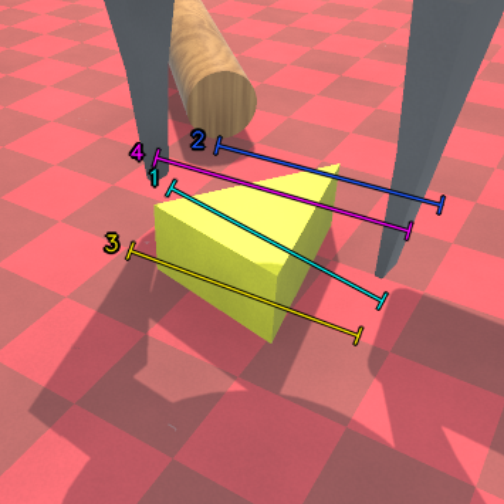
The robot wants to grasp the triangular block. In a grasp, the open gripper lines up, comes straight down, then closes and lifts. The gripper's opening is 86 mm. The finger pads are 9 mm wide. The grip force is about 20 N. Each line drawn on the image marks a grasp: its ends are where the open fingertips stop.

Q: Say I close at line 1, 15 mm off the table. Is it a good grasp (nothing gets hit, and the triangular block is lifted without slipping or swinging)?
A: Yes.
